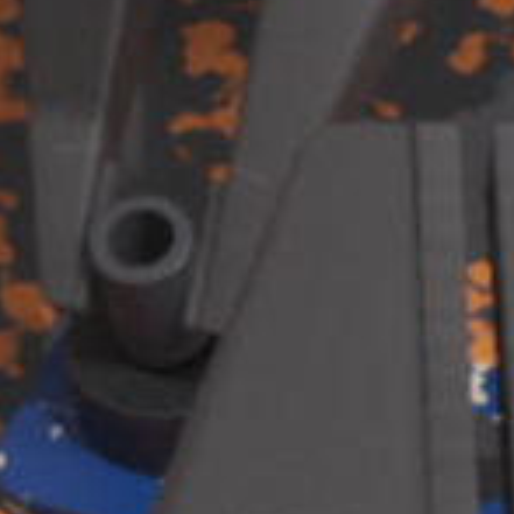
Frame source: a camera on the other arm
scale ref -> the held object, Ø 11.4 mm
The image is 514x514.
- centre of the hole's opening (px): (166, 334)
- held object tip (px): (163, 322)
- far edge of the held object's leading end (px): (157, 281)
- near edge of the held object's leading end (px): (169, 364)
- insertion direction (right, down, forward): [0.05, 0.70, 0.72]
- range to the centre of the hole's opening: 28.3 cm
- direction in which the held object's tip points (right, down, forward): [0.09, 0.57, 0.82]
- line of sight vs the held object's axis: 32°
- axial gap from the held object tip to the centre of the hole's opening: 2.3 mm
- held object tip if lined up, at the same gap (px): (165, 321)
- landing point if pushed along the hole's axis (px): (165, 335)
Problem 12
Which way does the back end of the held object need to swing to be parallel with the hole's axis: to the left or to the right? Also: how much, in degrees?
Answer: 4° right
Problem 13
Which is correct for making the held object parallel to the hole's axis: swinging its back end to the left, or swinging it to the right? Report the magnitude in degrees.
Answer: 4° right
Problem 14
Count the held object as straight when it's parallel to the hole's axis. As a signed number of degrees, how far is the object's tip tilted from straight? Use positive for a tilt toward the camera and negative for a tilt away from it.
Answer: -9°
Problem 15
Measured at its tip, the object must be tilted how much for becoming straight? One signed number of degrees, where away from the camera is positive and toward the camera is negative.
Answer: -9°
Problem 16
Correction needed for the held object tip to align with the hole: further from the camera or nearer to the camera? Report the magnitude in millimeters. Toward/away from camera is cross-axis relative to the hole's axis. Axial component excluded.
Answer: 0.1 mm further
